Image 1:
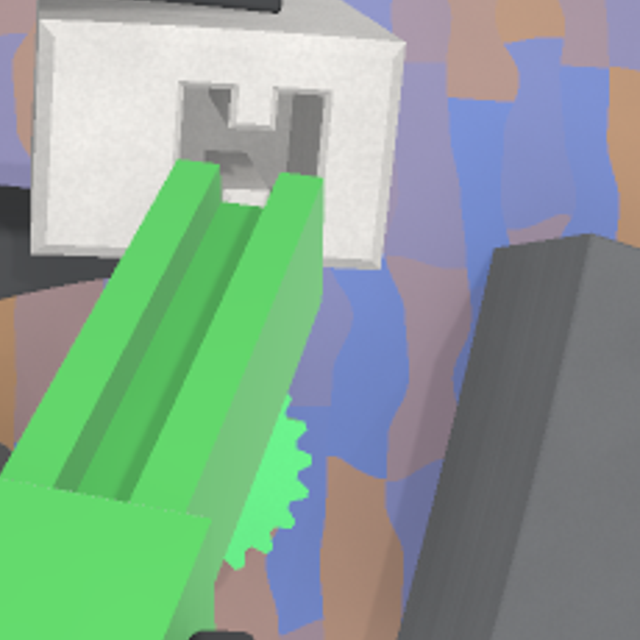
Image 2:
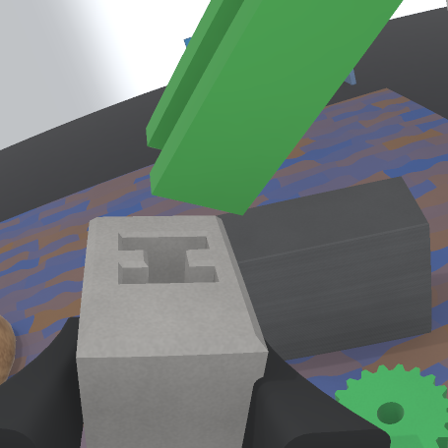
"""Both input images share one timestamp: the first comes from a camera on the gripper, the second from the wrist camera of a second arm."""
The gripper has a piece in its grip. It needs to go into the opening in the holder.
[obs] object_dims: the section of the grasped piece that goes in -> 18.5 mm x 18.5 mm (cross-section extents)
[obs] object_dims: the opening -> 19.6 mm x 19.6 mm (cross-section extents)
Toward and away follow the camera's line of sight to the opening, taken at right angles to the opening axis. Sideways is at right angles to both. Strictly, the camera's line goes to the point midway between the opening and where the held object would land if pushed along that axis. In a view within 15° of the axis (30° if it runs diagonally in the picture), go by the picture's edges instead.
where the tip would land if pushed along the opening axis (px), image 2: (187, 260)
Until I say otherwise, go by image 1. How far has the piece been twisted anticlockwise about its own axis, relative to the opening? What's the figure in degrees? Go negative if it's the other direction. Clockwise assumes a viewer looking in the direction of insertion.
5
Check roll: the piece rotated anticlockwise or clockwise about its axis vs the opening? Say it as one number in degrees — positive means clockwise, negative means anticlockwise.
-5
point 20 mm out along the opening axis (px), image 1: (272, 198)
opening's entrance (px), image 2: (167, 255)
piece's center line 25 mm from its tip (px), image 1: (197, 348)
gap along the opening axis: 20 mm
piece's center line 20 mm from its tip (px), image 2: (239, 94)
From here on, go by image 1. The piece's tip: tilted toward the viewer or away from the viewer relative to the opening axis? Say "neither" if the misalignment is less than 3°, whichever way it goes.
toward
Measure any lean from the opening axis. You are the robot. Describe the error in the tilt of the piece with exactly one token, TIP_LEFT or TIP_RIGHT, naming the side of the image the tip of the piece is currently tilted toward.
TIP_RIGHT
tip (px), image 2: (191, 172)
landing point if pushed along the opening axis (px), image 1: (232, 187)
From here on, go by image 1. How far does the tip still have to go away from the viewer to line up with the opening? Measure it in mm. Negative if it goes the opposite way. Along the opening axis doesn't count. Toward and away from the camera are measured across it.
-2
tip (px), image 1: (252, 228)
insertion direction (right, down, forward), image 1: [-0.02, -0.43, 0.90]
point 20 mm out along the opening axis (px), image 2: (170, 168)
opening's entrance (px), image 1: (250, 161)
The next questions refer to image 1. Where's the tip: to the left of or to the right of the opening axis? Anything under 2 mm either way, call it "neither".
left
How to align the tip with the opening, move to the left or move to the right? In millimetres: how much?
4 mm right
